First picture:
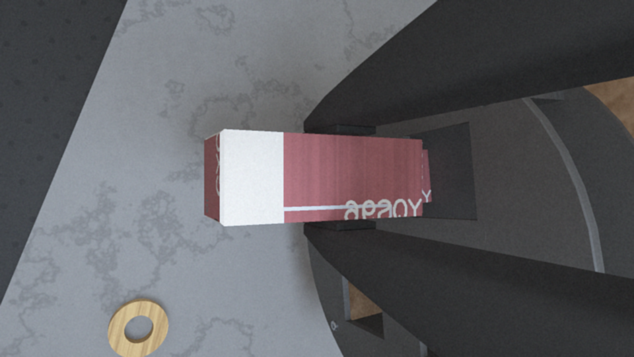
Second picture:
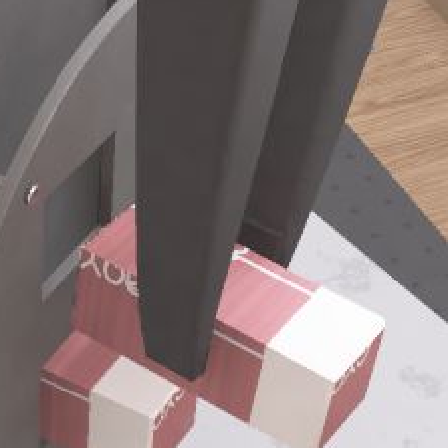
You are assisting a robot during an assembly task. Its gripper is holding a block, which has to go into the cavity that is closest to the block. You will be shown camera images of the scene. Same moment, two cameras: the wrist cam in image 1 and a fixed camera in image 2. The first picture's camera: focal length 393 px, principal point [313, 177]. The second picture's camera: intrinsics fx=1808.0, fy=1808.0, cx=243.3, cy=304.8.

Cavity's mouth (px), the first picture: [436, 174]
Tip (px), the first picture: [400, 177]
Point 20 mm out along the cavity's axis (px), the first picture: [391, 177]
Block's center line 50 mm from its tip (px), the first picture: [271, 177]
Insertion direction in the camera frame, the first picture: [0.88, -0.06, 0.47]
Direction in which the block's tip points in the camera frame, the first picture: [0.90, 0.00, 0.43]
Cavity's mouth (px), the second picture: [78, 216]
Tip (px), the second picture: [105, 260]
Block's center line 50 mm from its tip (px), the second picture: [281, 354]
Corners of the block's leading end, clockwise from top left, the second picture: [81, 246], [138, 198], [127, 272], [71, 321]
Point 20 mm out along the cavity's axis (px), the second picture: [151, 247]
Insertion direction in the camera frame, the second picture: [-0.88, -0.38, 0.29]
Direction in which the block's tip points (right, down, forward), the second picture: [-0.84, -0.45, 0.30]
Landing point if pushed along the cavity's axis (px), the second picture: [78, 248]
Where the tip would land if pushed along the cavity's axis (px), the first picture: [416, 176]
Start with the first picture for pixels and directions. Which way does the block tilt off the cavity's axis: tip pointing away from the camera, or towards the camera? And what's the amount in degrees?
Towards, 2°
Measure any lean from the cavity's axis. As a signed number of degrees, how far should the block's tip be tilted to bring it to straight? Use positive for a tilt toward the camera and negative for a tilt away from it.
-2°
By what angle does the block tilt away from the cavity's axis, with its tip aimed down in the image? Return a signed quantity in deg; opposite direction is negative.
+3
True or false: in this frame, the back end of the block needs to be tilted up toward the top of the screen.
False
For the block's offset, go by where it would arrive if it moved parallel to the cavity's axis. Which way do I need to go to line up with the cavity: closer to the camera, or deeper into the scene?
Closer to the camera.
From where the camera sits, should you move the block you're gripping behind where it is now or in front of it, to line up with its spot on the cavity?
In front
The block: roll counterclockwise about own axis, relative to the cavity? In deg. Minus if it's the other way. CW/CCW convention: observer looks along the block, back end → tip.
-3
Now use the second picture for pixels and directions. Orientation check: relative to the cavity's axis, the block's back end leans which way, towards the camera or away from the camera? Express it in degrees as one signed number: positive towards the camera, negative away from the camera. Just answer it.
+1
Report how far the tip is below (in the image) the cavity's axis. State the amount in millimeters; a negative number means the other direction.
+7.1
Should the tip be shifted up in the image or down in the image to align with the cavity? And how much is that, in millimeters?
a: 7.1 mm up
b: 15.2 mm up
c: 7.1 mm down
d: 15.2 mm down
a
